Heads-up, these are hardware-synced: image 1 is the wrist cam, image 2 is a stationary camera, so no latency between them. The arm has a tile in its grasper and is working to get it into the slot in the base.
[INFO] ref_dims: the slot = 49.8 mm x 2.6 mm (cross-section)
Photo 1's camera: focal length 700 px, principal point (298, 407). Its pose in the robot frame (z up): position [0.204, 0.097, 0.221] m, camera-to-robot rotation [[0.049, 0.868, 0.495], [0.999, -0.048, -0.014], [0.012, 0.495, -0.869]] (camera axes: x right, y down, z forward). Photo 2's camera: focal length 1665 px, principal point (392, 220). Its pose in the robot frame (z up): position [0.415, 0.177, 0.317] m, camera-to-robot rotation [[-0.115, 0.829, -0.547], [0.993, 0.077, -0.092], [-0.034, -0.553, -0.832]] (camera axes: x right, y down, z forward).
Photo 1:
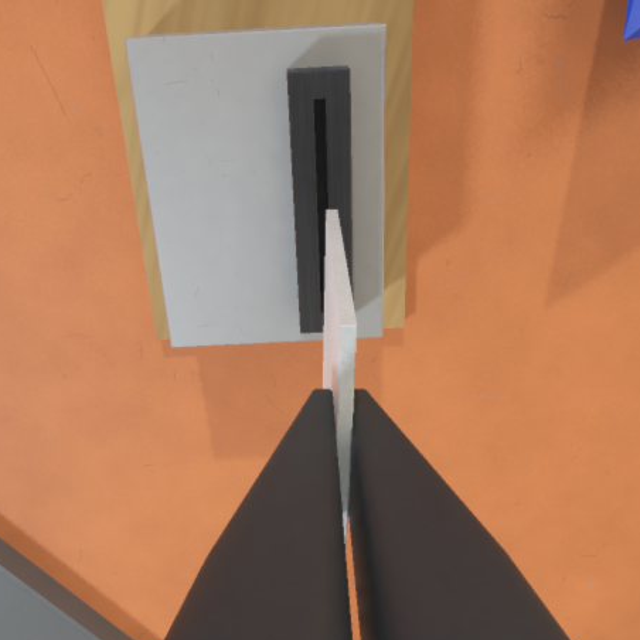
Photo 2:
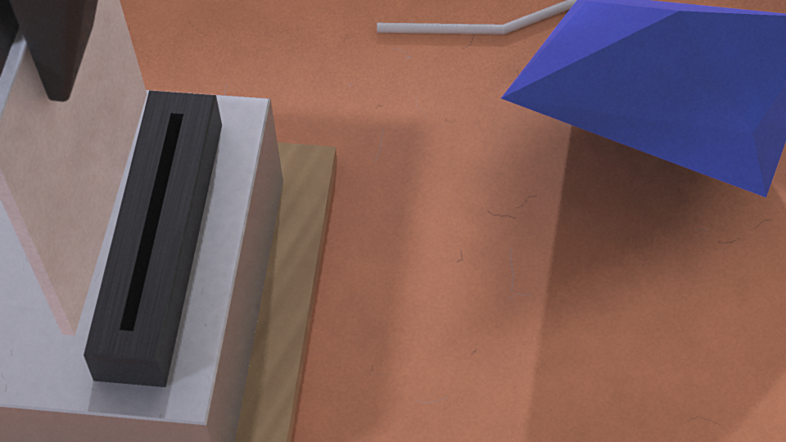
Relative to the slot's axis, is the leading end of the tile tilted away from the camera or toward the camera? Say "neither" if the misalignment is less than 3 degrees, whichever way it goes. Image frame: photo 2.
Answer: neither

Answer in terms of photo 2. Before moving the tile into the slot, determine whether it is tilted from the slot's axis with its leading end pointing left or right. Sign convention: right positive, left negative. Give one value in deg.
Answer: +1

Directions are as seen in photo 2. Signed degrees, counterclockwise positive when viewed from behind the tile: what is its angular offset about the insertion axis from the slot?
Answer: -3

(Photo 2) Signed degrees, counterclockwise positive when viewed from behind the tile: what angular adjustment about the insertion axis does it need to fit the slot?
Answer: +3

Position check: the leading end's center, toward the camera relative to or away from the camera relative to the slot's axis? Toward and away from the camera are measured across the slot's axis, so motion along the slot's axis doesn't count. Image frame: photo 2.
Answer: Toward

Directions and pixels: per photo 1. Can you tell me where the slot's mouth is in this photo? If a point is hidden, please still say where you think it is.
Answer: (323, 213)

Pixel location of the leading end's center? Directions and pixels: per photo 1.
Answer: (328, 325)

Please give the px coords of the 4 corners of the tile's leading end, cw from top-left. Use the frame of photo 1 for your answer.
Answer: (326, 209), (337, 209), (331, 422), (321, 422)

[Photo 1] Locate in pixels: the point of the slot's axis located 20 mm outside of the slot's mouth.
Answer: (327, 237)

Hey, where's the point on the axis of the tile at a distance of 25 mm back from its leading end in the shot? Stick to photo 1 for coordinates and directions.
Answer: (333, 382)

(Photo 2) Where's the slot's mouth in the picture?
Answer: (152, 217)

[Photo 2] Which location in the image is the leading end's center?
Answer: (106, 209)

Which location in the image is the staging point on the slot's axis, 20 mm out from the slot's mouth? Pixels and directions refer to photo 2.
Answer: (135, 155)

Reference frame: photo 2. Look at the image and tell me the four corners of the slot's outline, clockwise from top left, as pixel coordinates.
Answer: (170, 113), (183, 113), (133, 331), (119, 330)

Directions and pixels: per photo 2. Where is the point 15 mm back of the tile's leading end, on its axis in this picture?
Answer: (88, 160)

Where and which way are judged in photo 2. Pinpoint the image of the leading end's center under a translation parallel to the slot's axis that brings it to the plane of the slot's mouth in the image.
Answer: (132, 292)

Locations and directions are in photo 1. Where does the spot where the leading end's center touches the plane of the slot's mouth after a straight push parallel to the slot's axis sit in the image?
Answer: (323, 281)
